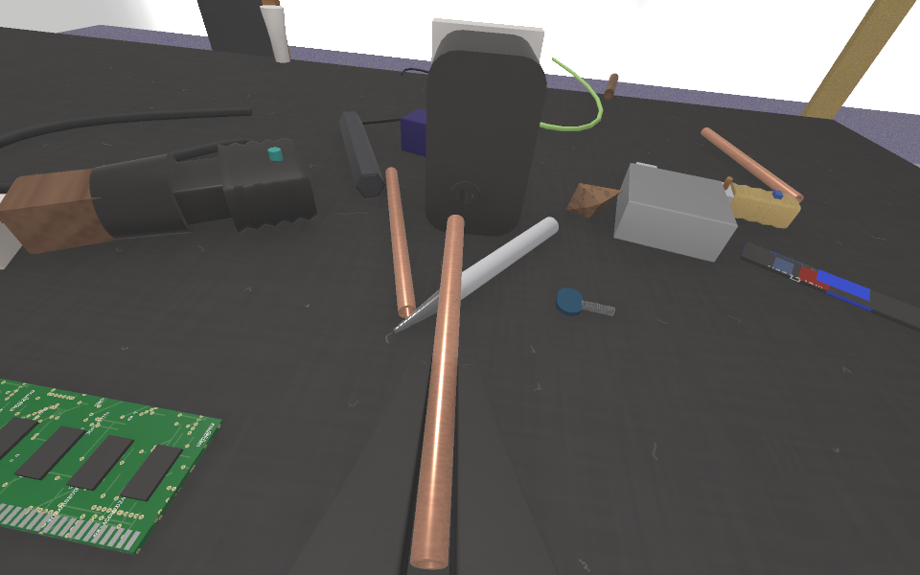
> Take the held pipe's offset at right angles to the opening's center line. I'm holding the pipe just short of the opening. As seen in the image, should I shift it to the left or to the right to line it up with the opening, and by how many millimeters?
To the right, 3.4 mm
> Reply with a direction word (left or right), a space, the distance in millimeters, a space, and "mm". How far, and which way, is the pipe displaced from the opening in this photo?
left 3.4 mm
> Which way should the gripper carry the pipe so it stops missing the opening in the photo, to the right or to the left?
It should carry it to the right.
